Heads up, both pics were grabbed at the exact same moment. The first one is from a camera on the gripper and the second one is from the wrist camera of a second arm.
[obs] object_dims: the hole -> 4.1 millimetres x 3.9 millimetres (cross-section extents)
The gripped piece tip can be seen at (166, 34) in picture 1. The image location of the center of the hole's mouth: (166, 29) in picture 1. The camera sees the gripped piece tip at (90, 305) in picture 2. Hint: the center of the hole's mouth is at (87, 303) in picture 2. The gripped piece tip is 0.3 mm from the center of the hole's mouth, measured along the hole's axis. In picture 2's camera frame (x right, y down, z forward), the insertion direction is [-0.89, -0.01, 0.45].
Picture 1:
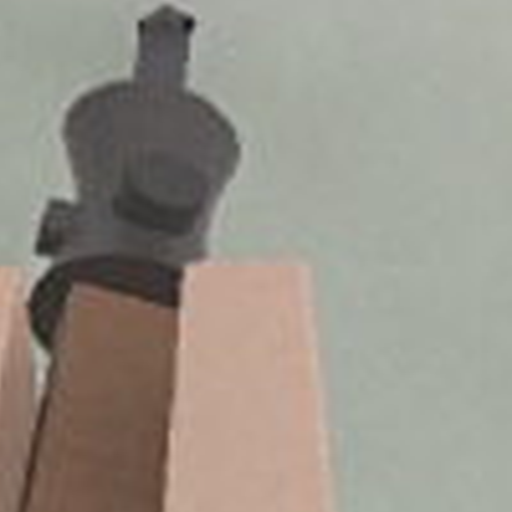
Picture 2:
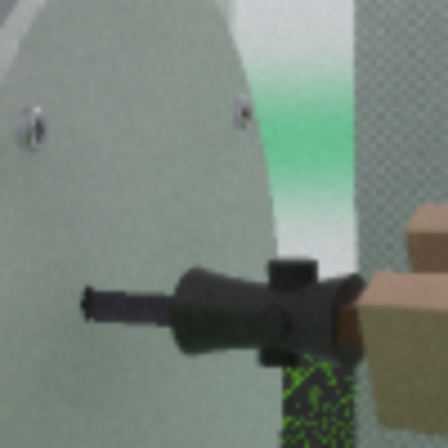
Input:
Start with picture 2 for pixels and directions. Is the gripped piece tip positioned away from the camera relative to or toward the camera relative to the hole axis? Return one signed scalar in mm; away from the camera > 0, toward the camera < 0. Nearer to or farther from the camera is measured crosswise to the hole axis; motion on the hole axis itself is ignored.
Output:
0.0

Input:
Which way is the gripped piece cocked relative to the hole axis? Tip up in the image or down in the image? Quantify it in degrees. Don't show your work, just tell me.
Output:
0°

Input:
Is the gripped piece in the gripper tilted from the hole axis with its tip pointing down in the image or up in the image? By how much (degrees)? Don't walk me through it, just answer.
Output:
0°

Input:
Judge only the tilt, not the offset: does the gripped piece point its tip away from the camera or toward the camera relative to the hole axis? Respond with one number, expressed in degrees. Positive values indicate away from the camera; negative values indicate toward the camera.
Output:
9

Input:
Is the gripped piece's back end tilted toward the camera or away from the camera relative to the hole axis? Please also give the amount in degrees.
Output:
toward, 9°
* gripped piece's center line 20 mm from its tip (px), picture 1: (142, 212)
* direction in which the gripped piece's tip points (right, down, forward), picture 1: [-0.01, -0.56, 0.83]
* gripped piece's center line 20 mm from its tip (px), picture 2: (257, 315)
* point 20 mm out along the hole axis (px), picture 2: (264, 312)
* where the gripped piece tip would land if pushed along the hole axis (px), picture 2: (87, 304)
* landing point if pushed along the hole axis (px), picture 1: (165, 32)
